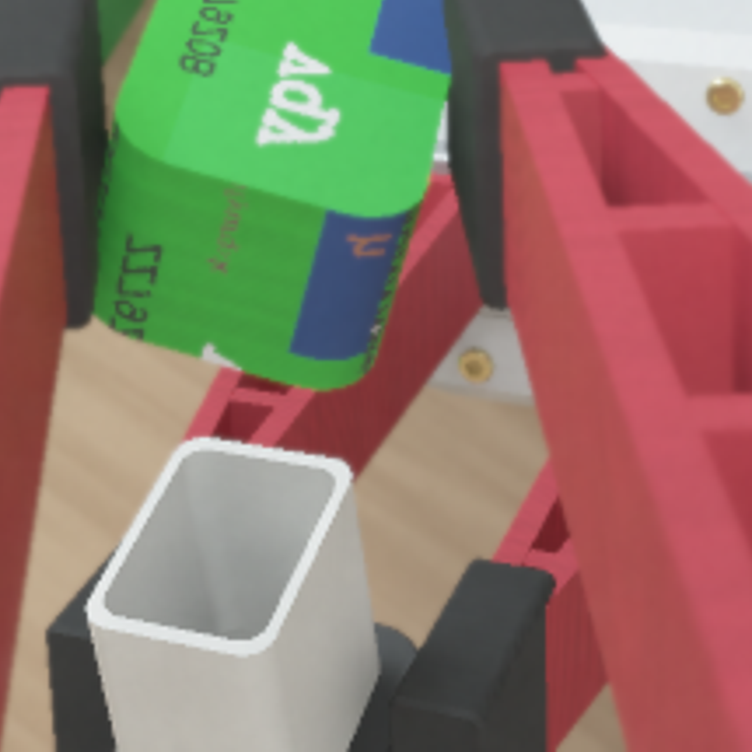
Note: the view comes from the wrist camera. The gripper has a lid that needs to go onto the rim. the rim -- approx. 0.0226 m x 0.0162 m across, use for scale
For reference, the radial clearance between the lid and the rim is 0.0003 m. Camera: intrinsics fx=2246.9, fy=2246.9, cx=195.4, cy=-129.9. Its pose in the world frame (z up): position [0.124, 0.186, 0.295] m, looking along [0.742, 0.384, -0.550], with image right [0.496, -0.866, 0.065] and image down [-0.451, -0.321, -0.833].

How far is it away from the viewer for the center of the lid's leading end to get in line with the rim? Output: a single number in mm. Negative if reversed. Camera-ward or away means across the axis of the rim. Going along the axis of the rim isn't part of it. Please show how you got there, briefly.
Leading end at (253, 234), rim at (222, 539)
Gap along the axis ≈ 33.8 mm
Pushed straight on, it lands at (311, 578)
Its miss has a component of 54.6 px toward the viewer
Scale that way ≈ 8.85 px/mm
Offset = 54.6 / 8.85 = 6.2 mm
So: 6.2
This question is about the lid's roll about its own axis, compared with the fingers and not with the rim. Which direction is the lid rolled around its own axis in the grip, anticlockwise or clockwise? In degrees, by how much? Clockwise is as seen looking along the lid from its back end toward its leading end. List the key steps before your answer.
Across its leading end, its midline runs from (114, 194) to (393, 273)
Square in the fingers, that would run from (110, 216) to (394, 250)
So it's rolled about 13° clockwise
So: 13° clockwise
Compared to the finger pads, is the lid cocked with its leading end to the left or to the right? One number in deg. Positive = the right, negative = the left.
-13
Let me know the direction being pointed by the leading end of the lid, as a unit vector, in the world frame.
[-0.04, 0.09, -0.99]
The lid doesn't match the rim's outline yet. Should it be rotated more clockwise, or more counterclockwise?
It should be rotated more clockwise.
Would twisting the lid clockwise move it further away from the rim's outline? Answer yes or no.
No
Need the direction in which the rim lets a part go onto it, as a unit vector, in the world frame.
[0.00, -0.24, -0.97]
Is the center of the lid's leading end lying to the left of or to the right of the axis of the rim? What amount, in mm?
6.5 mm right
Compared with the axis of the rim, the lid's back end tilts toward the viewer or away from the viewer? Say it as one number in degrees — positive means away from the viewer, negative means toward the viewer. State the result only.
-10
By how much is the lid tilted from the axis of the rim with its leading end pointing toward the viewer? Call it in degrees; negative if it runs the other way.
-10
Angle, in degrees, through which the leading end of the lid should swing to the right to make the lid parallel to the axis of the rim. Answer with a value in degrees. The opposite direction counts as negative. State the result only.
17
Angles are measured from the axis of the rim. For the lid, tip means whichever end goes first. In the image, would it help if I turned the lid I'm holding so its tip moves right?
Yes
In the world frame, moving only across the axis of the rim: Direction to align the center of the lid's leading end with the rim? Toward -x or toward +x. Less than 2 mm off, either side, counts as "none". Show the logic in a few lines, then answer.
Move to the right ≈ -6.5 mm, along [0.58, -0.79, 0.20]
Move away from the viewer ≈ 6.2 mm, along [0.81, 0.57, -0.14]
x: -6.5 × 0.58 + 6.2 × 0.81 = 1.3 mm
So: none
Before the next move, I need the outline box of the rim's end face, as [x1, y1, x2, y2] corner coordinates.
[76, 433, 359, 660]
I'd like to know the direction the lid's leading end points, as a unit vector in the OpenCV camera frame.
[-0.16, 0.82, 0.55]
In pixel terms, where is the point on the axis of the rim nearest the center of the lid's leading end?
(158, 202)
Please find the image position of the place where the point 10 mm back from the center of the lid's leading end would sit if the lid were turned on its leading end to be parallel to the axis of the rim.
(234, 119)
